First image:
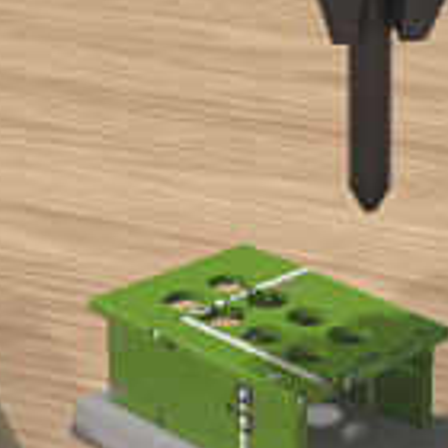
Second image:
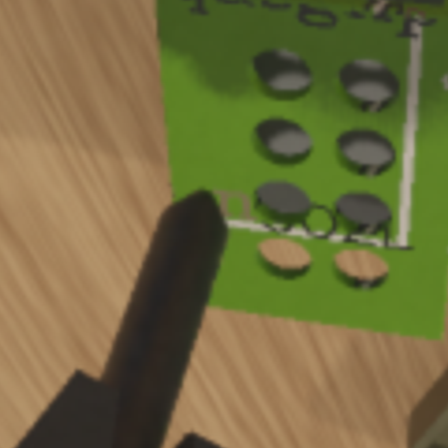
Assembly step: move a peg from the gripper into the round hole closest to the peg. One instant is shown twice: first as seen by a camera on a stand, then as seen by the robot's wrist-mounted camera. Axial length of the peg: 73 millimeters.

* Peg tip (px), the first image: [369, 209]
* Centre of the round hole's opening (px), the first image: [349, 334]
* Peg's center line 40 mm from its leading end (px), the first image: [370, 25]
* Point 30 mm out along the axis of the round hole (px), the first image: [350, 205]
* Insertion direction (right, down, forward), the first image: [-0.08, 0.92, 0.38]
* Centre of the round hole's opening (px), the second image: [280, 75]
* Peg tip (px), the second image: [204, 198]
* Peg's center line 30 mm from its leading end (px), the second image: [142, 380]
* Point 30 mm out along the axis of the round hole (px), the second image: [231, 220]
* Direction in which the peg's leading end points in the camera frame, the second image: [0.20, -0.64, 0.75]
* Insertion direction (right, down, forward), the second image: [0.21, -0.63, 0.75]
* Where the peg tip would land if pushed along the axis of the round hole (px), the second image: [253, 63]
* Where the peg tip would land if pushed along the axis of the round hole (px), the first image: [367, 331]

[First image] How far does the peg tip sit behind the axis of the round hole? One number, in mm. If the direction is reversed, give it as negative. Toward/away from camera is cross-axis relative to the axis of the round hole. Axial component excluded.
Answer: 2
